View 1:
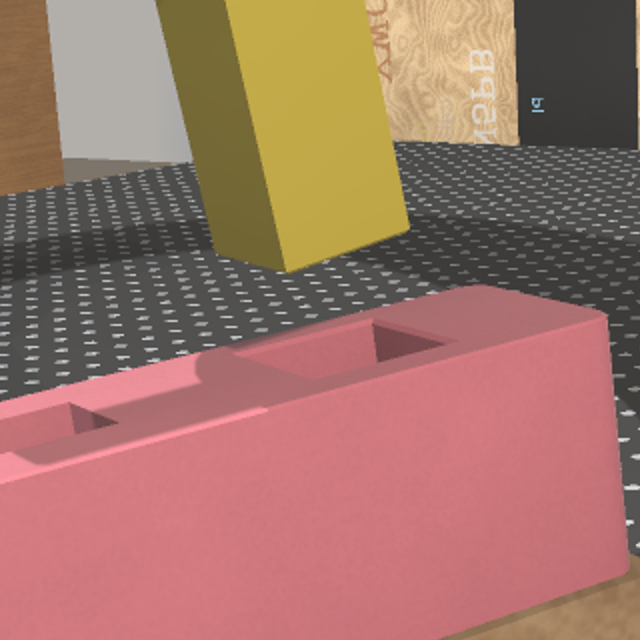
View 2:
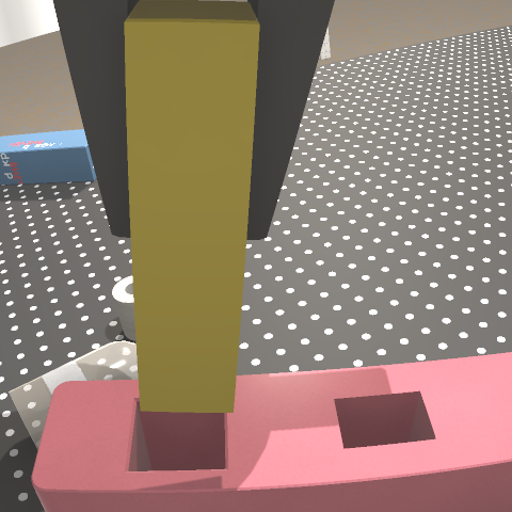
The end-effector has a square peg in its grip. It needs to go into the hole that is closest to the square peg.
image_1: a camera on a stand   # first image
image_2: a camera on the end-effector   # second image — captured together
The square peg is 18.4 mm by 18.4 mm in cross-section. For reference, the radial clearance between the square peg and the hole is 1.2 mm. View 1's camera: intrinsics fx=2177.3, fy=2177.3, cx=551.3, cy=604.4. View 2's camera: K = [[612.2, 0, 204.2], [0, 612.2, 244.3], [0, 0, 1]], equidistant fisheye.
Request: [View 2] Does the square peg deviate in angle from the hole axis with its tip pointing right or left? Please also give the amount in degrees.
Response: left, 5.6°
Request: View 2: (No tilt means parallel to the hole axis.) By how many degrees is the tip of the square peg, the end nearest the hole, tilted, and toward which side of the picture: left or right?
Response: 5.6° to the left
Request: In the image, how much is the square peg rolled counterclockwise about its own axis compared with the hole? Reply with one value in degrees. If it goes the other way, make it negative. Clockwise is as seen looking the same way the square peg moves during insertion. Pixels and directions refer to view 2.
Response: 0.7
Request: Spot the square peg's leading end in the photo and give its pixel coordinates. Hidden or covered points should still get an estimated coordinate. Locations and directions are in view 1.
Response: (312, 244)
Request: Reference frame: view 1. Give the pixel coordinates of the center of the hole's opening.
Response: (344, 347)
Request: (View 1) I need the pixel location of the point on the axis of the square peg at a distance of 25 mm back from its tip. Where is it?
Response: (269, 49)
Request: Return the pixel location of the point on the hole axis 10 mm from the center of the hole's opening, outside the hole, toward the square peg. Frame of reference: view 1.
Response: (334, 272)
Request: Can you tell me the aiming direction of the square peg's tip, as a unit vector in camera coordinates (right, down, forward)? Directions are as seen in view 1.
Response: [0.17, 0.89, 0.42]
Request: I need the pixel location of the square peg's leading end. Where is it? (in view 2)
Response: (187, 381)
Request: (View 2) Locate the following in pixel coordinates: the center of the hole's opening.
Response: (178, 432)
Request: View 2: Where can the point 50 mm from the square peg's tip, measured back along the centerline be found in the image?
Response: (190, 159)
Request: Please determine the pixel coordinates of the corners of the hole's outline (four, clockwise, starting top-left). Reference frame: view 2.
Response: (136, 399), (224, 396), (225, 467), (127, 469)
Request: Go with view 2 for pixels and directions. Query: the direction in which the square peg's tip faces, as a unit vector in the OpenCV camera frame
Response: [-0.02, 0.85, 0.52]
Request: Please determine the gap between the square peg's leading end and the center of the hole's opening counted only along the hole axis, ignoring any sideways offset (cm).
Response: 1.5 cm
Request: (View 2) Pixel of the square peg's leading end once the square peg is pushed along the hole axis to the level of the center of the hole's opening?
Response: (193, 426)
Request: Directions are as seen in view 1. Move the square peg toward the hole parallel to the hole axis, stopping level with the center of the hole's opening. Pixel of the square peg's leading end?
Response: (327, 354)
